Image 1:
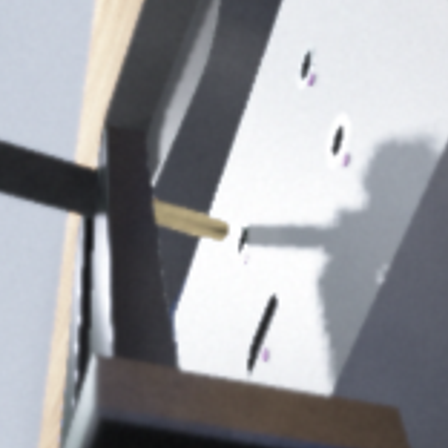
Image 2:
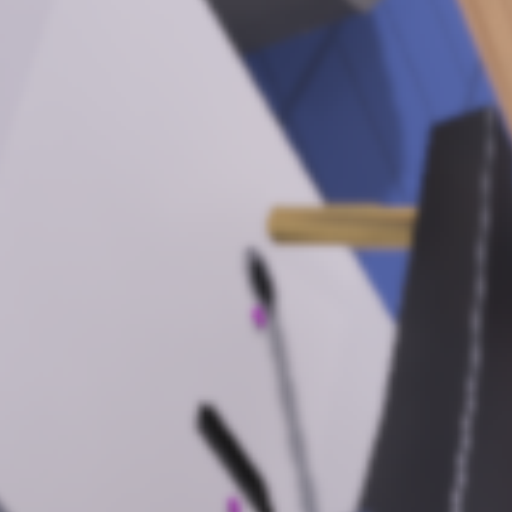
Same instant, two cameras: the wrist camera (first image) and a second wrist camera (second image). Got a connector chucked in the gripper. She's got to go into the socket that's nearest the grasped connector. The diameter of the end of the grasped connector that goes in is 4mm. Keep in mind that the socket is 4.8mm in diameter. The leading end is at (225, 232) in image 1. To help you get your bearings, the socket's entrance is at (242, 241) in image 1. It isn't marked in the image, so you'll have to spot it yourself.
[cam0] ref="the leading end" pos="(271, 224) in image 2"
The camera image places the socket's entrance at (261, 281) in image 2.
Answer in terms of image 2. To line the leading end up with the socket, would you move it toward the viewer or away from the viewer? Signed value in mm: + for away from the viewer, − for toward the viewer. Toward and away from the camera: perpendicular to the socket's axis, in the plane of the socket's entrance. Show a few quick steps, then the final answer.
Image 2: leading end at (271, 224), socket at (261, 281)
Image 1: leading end at (225, 232), socket at (242, 241)
Let g be the gap along the axis, d the offset away from image 2's camera, and s the offset downward in image 2
s ≈ -4.9 mm
In image 2 it looks 2.6 mm out along the axis: 0.94 g + 0.34 d + 0.01 s = 2.6
In image 1 it looks -1.0 mm across the axis (down is positive): -0.92 d - 0.39 s = -1.0
Solving: g = 1.7 mm, d = 3.2 mm
=> -3.2

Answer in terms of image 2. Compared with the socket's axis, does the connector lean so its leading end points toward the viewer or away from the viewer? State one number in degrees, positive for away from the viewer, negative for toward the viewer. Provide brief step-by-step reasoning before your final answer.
If it were straight, the connector would be seen about 71° from end-on
It's seen about 69° from end-on
Its back end leans 71 - 69 = 2° toward the viewer, so its leading end points away from the viewer
=> 2

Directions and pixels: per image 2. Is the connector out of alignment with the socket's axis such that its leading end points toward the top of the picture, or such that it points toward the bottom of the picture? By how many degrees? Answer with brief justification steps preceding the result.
Leading end at (271, 224)
10 mm back along its center line: (369, 227)
If it were straight, that would be at (365, 192)
The difference has a component of 34.0 px toward the bottom of the picture
At about 10.48 px/mm, that's 34.0 / 10.48 = 3.2 mm
Its back end leans asin(3.2 / 10) = 19° that way, so its leading end points toward the top of the picture
=> Up, 19 degrees
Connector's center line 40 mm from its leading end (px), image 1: (18, 172)
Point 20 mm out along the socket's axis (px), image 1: (126, 219)
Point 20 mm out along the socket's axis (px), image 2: (454, 218)
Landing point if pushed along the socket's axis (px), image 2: (255, 229)
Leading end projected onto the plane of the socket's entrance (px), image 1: (234, 233)

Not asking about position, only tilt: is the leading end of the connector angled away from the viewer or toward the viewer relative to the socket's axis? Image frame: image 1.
Away

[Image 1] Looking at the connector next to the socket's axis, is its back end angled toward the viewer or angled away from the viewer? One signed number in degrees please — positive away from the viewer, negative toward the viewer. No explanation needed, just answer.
-19
